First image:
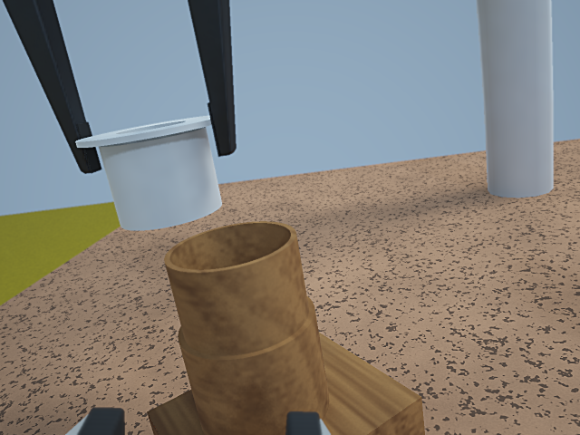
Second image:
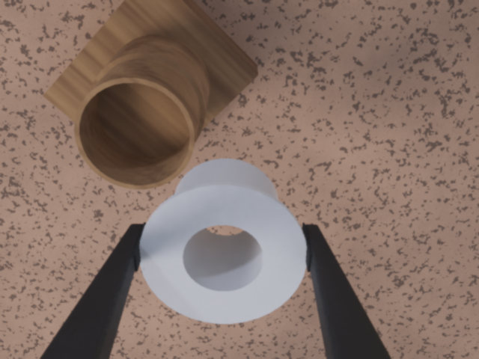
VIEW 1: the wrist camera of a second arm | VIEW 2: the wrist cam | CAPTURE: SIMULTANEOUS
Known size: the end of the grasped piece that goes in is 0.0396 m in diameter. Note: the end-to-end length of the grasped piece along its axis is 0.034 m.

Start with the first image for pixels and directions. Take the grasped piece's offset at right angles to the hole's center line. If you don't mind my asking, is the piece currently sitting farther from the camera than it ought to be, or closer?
farther
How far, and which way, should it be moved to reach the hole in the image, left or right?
17.6 mm right
